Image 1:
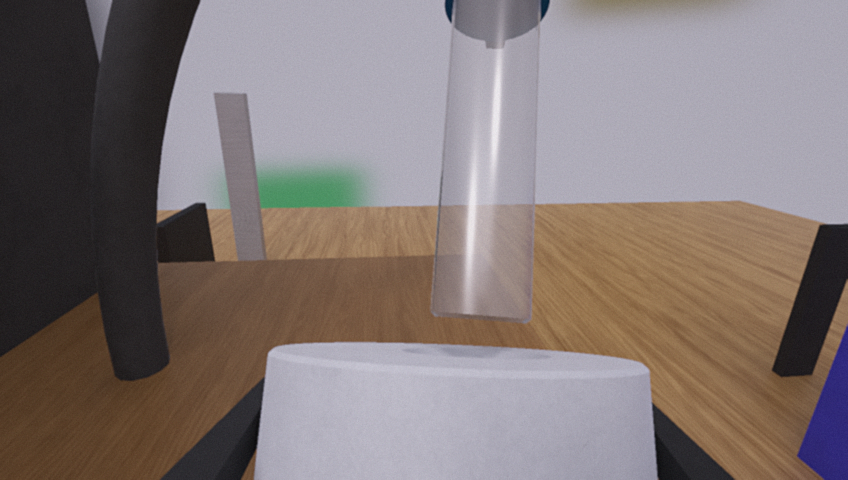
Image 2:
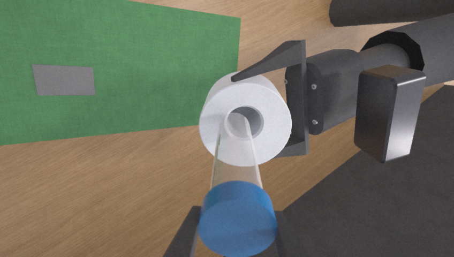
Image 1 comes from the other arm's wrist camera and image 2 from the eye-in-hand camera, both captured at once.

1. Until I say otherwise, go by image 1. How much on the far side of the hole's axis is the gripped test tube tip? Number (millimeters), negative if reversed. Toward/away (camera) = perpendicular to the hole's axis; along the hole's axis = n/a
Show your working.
Image 1: tip at (479, 319), hole at (474, 352)
Image 2: tip at (233, 126), hole at (243, 123)
Let g be the gap along the axis, d the offset away from image 1's camera, and s the offset to the right in image 1
s ≈ 1.1 mm
In image 1 it looks 7.8 mm out along the axis: 1.0 g + 0.06 d = 7.8
In image 2 it looks -8.0 mm across the axis (right is positive): -1.0 d + 0.04 s = -8.0
Solving: g = 7.3 mm, d = 8.0 mm
Final answer: 8.0
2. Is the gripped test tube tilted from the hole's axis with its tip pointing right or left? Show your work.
Tip at (479, 319)
50 mm back along its center line: (489, 129)
If it were straight, that would be at (481, 130)
The difference has a component of 8.2 px right
At about 3.77 px/mm, that's 8.2 / 3.77 = 2.2 mm
Its rear end leans asin(2.2 / 50) = 3° that way, so its tip points left
Final answer: left
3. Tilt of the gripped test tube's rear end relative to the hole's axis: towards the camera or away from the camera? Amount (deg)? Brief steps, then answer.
If it were straight, the gripped test tube would be seen about 91° from end-on
It's seen about 90° from end-on
Its rear end leans 91 - 90 = 1° towards the camera, so its tip points away from the camera
Final answer: towards, 1 deg
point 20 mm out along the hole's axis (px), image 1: (475, 263)
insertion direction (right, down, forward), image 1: [-0.04, 0.98, -0.21]
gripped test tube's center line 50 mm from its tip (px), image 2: (235, 161)
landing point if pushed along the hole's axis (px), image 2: (233, 123)
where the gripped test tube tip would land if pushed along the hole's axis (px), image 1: (479, 350)
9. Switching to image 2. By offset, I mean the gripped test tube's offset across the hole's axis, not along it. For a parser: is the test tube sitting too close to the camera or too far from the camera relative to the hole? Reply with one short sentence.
It is too close to the camera.
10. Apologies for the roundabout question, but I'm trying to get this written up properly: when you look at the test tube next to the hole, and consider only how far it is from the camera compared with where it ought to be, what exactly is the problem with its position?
It's too close to the camera
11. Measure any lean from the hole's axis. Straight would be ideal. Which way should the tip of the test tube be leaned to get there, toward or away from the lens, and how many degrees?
Toward the lens, 3°
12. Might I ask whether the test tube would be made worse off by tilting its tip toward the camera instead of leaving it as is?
No
